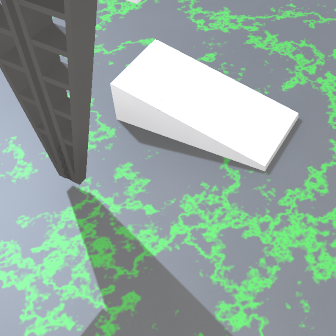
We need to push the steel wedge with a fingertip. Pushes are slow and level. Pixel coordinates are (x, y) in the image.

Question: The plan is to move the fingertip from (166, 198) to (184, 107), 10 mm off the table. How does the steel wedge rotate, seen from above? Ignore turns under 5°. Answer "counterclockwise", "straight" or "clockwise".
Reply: straight
